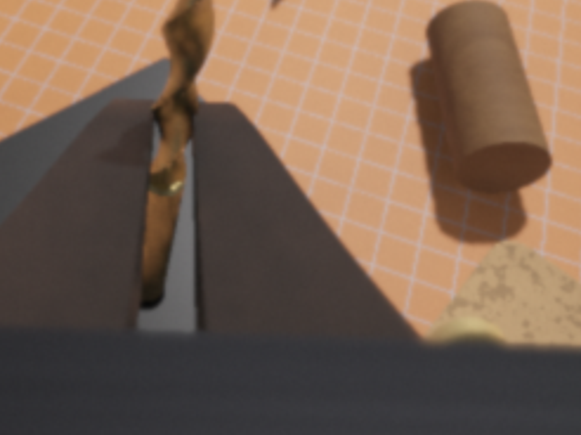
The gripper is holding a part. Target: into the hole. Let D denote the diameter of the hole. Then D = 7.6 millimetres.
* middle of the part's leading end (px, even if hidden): (147, 285)
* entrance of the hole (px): (145, 292)
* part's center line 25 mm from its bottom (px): (157, 219)
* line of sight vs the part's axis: 25 degrees
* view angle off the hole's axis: 25 degrees
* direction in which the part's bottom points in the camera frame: [-0.10, 0.64, 0.76]
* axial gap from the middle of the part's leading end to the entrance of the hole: 11.0 mm
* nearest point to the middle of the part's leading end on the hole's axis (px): (146, 266)
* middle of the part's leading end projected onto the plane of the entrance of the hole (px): (145, 309)
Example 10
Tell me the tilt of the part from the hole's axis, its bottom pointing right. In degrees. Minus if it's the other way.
-2
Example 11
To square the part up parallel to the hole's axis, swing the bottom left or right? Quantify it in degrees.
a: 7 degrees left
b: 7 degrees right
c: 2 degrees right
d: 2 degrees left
c
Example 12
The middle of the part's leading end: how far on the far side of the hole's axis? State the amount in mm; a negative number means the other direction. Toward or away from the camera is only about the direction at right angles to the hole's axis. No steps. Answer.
-3.7
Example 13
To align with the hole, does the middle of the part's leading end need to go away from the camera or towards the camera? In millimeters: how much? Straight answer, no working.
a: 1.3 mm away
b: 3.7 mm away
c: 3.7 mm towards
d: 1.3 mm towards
b
